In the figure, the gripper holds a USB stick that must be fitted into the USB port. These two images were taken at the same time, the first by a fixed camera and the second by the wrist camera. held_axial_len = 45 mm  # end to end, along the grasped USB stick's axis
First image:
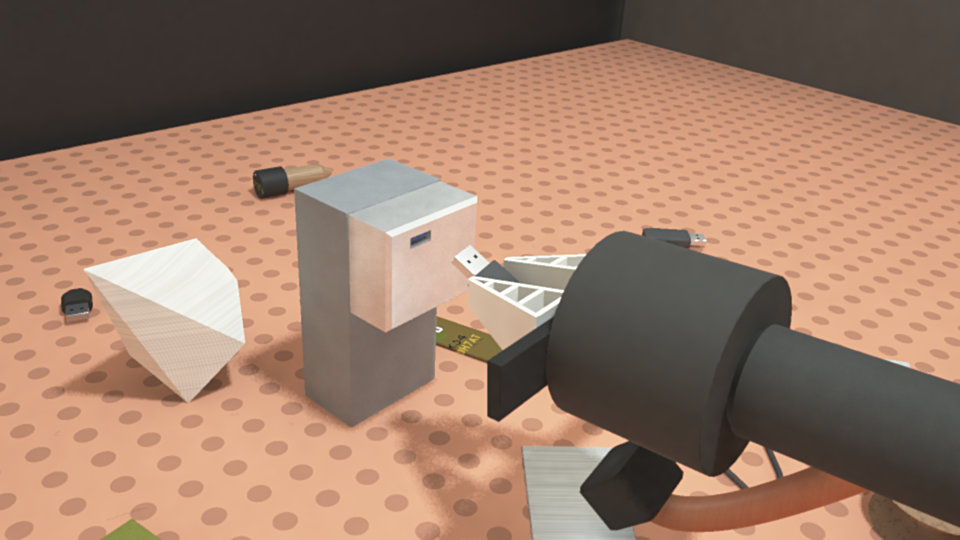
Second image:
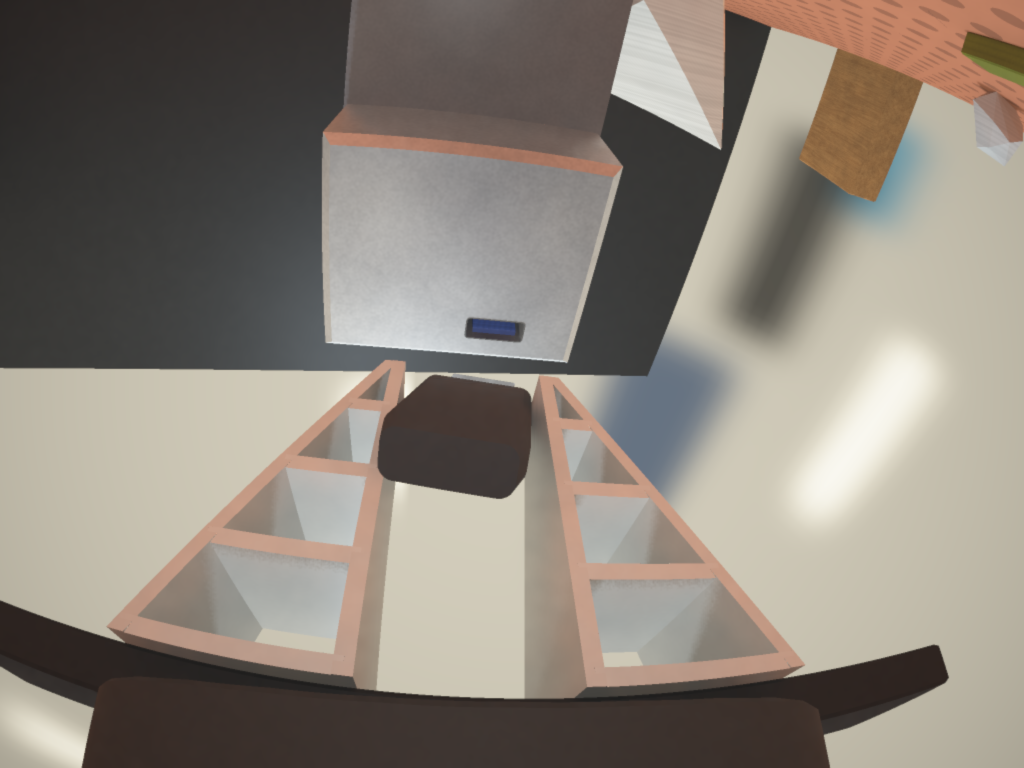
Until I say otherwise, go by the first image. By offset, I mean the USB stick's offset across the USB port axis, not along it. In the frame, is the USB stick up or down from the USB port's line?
It's up from the line in the frame.
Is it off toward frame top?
Yes
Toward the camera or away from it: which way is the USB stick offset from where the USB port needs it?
Away
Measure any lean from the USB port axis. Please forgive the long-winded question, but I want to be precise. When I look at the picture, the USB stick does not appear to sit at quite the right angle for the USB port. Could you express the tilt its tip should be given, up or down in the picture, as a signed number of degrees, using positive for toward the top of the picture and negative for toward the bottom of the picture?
-18°
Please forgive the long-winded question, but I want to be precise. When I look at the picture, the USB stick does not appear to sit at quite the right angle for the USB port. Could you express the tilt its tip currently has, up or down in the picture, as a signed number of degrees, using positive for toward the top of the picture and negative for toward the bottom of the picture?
+18°
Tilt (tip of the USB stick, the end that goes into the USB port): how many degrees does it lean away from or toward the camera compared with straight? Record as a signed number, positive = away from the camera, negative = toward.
-27°
